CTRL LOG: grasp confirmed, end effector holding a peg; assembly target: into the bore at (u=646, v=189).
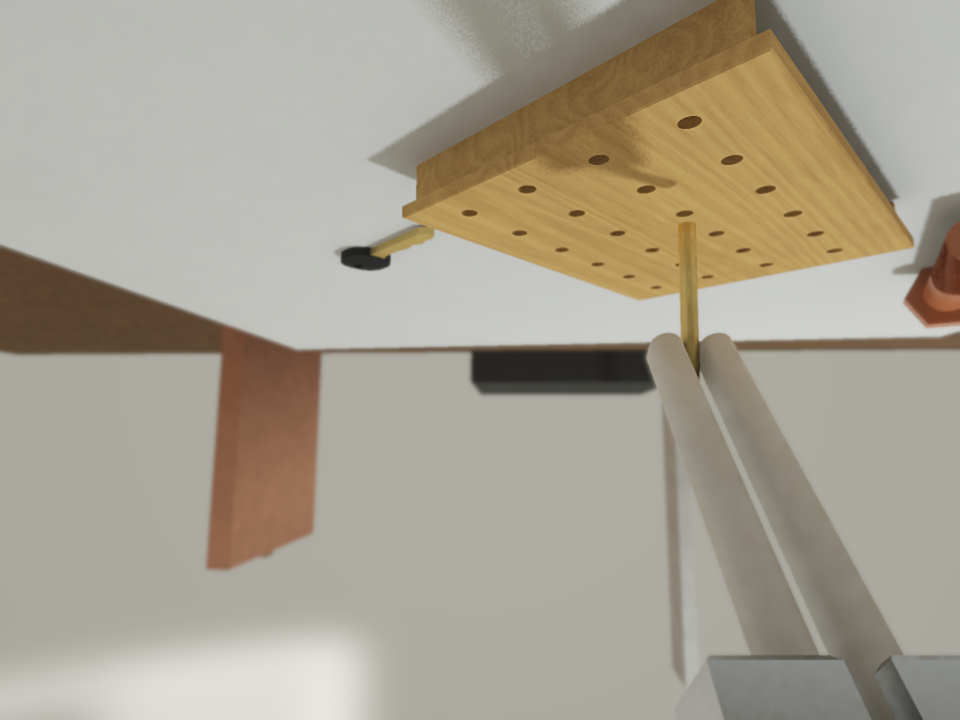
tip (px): (686, 224)
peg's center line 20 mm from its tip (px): (688, 306)
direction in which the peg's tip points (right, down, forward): [0.03, -0.99, 0.14]
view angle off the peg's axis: 69 degrees
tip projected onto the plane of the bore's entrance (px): (685, 189)
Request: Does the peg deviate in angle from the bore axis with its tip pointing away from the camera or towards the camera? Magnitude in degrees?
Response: 0 degrees
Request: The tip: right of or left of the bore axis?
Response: right
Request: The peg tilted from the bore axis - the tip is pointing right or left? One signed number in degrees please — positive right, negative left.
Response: 1
